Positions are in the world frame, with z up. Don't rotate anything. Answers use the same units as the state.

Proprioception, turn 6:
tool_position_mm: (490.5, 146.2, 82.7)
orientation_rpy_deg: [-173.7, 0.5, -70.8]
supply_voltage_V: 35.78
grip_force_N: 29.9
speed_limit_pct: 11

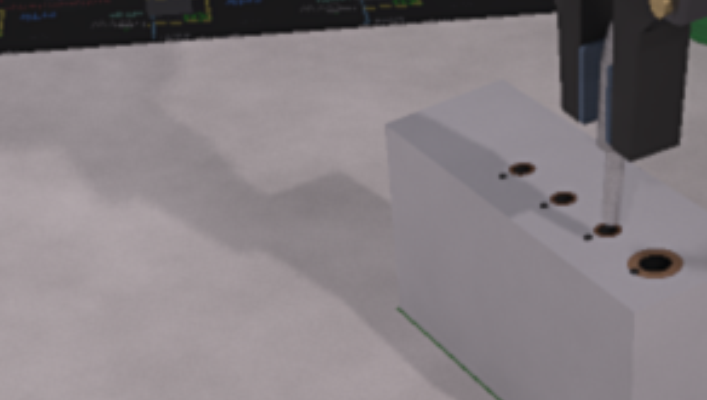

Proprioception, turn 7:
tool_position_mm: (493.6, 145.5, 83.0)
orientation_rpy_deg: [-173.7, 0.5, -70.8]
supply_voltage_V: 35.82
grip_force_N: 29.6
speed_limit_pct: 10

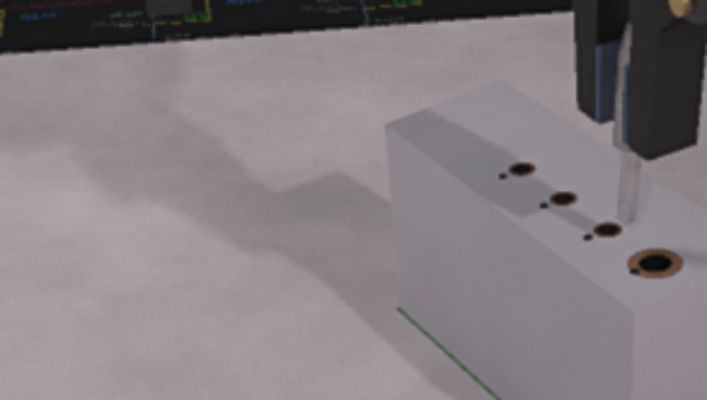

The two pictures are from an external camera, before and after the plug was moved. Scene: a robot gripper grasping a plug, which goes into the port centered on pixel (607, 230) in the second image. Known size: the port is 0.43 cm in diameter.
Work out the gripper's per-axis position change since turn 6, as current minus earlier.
(3.1, -0.7, 0.3)

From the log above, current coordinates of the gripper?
(493.6, 145.5, 83.0)
